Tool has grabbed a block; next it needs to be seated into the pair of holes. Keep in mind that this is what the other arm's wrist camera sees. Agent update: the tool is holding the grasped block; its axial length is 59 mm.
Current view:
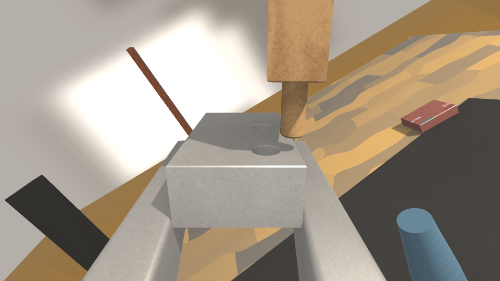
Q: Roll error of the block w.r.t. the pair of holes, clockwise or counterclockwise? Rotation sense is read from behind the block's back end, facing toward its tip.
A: clockwise
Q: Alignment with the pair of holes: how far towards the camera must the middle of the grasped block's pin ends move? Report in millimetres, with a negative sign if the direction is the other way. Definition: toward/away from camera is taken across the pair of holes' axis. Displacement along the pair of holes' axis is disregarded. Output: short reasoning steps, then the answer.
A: Tip at (291, 124), pair of holes at (263, 136)
Gap along the axis ≈ 3.8 mm
Pushed straight in, it lands at (291, 136)
Its miss has a component of 1.4 px away from the camera
Scale that way ≈ 1.01 px/mm
Offset = 1.4 / 1.01 = 1.4 mm
So: +1.4
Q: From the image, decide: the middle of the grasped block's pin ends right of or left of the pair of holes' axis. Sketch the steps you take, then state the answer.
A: Tip at (291, 124), pair of holes at (263, 136)
Gap along the axis ≈ 3.8 mm
Pushed straight in, it lands at (291, 136)
Its miss has a component of 27.7 px right
Scale that way ≈ 3.33 px/mm
Offset = 27.7 / 3.33 = 8.3 mm
So: right
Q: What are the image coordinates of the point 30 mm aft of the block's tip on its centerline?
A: (298, 12)
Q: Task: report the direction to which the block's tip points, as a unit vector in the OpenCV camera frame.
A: [0.00, 0.95, 0.32]
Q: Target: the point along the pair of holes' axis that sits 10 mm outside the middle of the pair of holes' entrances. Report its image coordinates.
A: (264, 103)
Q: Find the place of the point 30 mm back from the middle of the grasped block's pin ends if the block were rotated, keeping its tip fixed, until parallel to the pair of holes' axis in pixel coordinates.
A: (298, 12)
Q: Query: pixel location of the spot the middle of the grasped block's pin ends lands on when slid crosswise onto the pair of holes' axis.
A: (263, 124)
